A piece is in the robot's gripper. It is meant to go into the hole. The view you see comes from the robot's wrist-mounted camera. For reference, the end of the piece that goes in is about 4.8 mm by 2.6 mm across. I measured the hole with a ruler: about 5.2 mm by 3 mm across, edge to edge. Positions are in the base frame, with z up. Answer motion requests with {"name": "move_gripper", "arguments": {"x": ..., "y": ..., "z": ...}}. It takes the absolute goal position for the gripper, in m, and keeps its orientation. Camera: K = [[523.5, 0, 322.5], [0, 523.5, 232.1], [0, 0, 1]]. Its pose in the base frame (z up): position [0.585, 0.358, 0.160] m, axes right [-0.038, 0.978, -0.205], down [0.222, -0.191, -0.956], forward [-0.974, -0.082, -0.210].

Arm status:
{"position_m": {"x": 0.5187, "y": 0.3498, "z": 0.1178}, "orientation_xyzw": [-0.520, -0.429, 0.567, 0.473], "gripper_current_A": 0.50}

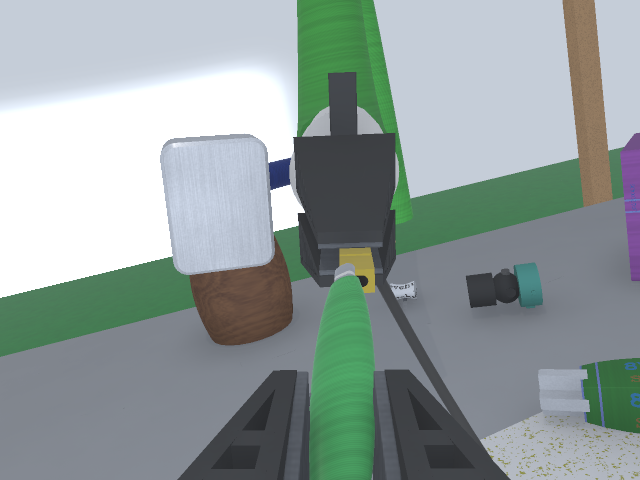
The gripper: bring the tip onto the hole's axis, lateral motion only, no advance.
{"name": "move_gripper", "arguments": {"x": 0.5184, "y": 0.3519, "z": 0.1127}}

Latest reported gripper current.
0.50 A
